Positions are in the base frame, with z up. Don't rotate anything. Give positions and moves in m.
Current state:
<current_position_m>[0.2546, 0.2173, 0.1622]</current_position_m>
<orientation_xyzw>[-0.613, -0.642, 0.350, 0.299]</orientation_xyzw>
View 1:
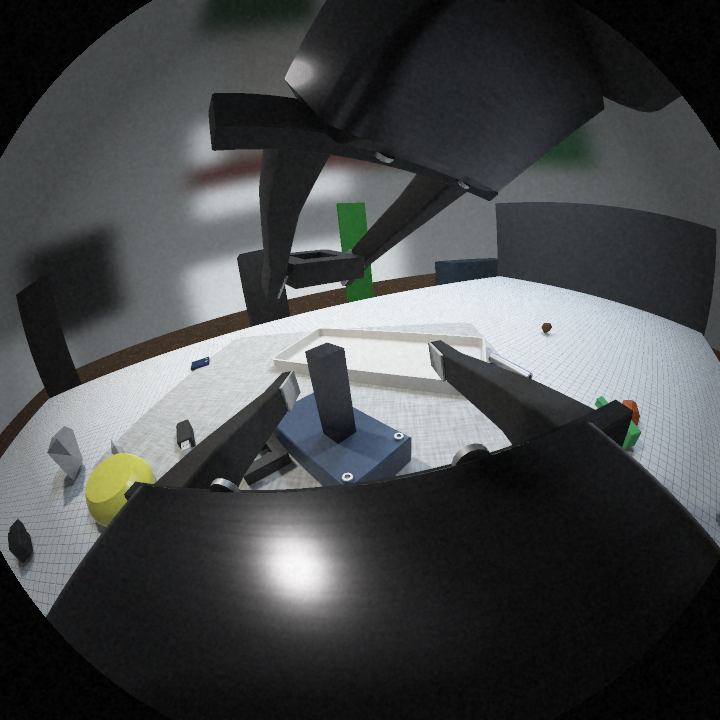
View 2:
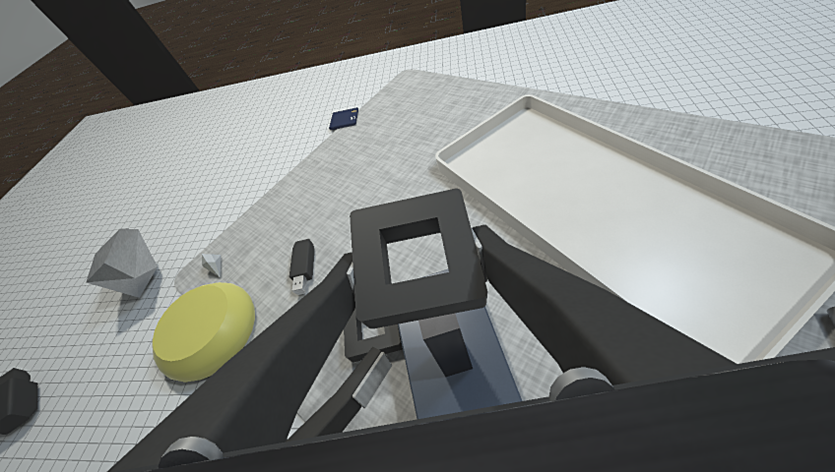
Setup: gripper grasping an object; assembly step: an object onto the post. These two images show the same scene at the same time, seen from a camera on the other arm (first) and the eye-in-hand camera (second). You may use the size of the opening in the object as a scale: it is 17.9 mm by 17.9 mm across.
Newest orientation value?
[-0.613, -0.642, 0.350, 0.299]
